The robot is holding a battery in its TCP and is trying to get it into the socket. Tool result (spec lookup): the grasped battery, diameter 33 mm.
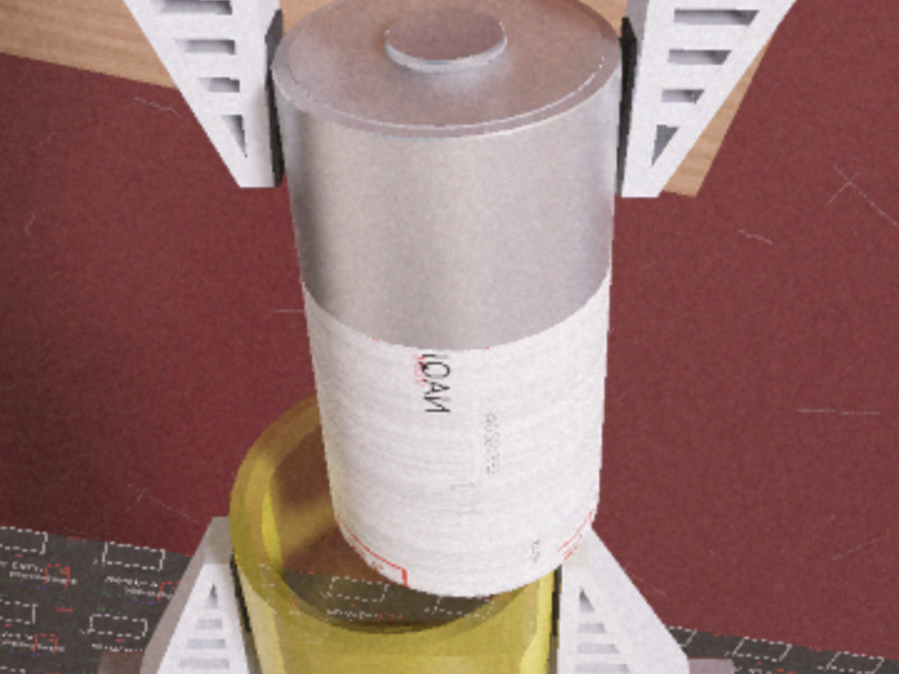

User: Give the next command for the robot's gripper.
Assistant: Tilt the battery's tail end 4 degrees nearer to the camera, pivoting on its tip. Move the battery 9.0 mm to the left. Then slide it straight in.
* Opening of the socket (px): (393, 495)
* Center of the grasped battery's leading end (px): (464, 484)
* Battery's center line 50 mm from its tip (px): (449, 144)
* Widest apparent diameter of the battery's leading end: 265 px
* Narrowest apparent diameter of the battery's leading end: 207 px
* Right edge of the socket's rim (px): (525, 488)
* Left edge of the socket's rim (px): (260, 502)
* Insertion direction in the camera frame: [0.04, 0.79, 0.61]
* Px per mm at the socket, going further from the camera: 6.6
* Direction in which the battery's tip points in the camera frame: [0.05, 0.83, 0.56]
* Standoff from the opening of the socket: 2.1 mm
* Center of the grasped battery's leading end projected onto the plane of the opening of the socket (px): (464, 494)
